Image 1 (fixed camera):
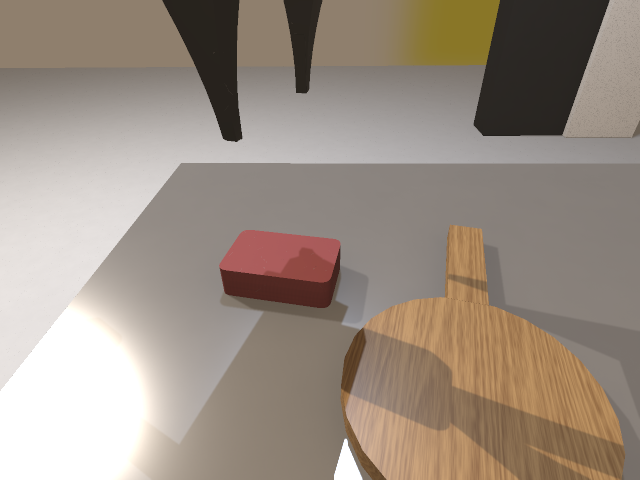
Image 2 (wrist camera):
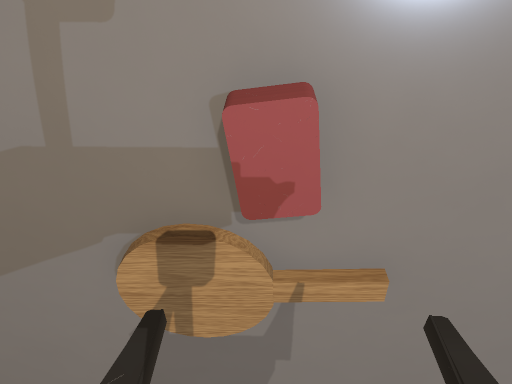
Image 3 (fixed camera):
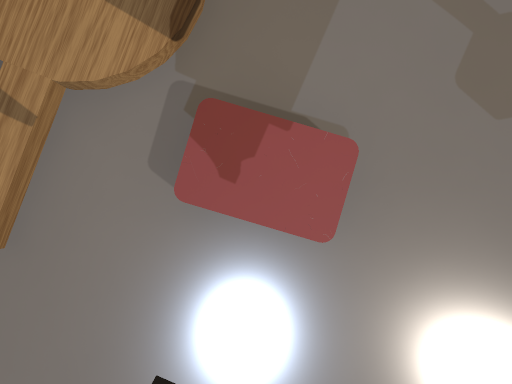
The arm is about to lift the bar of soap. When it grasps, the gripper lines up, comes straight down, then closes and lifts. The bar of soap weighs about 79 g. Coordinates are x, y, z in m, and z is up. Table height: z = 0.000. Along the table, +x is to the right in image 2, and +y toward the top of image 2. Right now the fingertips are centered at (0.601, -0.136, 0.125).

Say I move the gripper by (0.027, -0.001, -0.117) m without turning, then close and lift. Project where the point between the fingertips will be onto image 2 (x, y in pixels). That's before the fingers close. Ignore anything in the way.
(326, 154)

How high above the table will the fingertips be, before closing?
0.008 m

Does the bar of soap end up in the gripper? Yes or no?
No

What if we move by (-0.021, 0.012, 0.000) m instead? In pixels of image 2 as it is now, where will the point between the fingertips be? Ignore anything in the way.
(234, 294)

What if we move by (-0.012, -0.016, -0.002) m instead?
(259, 337)

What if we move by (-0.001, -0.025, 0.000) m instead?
(287, 354)

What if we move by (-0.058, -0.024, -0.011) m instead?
(150, 324)

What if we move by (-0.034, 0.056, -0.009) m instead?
(183, 166)

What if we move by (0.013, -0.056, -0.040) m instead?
(307, 314)

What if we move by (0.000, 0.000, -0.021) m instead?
(290, 271)

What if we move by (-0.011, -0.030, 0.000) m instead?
(260, 361)
